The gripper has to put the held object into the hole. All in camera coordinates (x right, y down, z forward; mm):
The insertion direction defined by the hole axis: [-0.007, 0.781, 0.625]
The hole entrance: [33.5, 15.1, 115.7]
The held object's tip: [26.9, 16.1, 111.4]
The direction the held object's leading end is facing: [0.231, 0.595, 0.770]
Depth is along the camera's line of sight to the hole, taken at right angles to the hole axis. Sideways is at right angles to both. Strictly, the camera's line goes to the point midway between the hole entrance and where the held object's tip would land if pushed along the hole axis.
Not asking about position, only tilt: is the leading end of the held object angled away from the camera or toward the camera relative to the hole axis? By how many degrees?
away, 17.6°

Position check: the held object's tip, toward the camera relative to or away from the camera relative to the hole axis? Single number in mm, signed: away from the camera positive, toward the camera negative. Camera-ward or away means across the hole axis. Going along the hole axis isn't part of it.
-6.1

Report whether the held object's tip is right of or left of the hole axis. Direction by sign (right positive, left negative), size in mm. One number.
-4.7

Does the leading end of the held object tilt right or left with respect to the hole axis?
right
